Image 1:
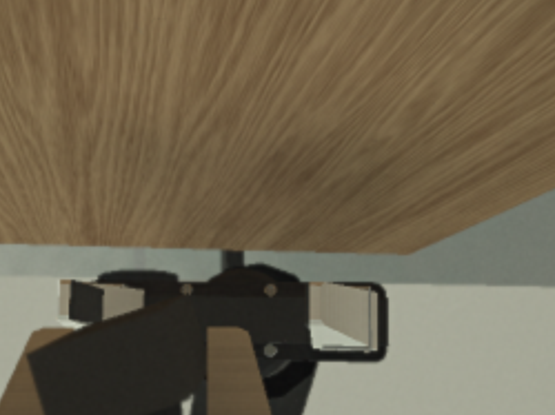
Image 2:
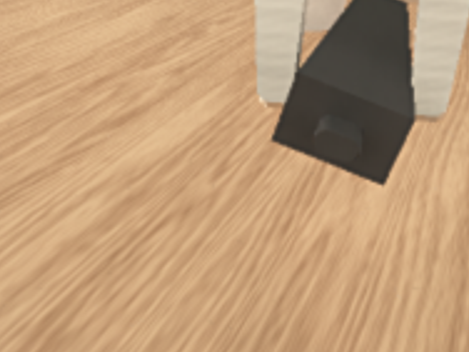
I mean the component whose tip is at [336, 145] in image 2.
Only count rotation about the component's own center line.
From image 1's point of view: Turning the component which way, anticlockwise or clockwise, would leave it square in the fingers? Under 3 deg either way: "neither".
clockwise
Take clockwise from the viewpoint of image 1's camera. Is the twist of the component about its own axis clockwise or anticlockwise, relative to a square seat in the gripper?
anticlockwise
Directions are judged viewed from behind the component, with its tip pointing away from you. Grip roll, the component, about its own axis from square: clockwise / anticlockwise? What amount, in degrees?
anticlockwise, 18 deg
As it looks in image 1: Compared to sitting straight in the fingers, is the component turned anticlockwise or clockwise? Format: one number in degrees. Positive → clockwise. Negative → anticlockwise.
-18
